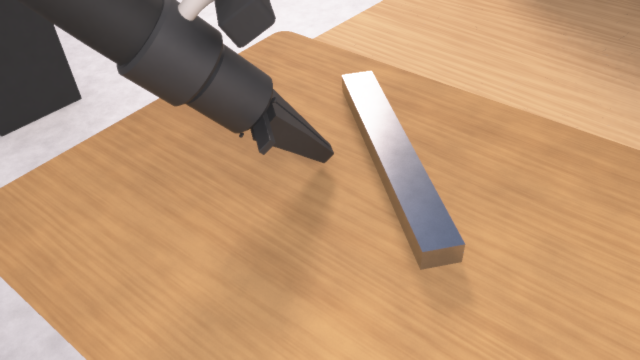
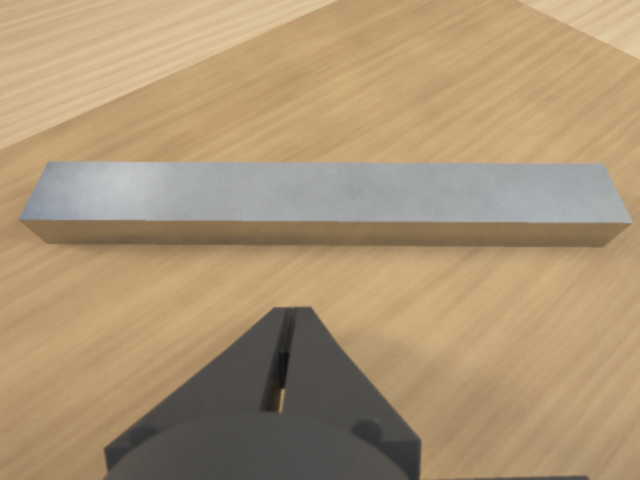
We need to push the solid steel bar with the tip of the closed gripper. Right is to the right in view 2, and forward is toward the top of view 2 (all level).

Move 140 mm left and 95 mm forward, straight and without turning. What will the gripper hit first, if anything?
The solid steel bar

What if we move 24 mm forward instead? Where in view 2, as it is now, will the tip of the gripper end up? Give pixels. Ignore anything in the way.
[294, 266]

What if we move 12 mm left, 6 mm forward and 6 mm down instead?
[264, 313]

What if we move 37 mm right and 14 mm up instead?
[391, 308]
